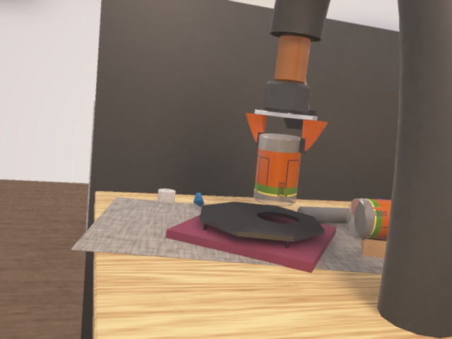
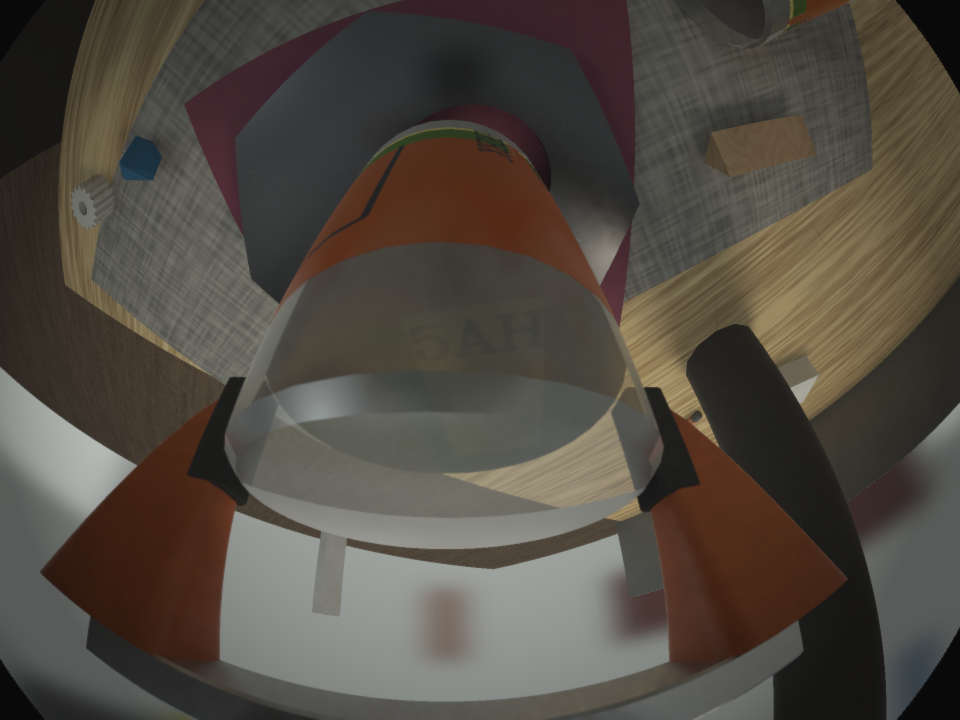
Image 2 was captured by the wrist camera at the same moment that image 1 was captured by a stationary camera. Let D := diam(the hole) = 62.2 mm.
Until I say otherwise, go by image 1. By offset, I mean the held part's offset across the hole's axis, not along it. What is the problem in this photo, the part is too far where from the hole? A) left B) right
A
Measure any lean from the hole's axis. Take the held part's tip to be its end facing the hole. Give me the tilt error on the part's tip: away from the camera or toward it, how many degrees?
Away from the camera, 3°
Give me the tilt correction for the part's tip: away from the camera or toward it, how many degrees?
Toward the camera, 3°
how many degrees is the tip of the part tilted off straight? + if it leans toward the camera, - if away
-3°
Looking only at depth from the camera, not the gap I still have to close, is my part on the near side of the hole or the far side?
It's on the far side.
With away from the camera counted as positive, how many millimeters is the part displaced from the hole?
2 mm
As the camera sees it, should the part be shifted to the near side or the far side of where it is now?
the near side
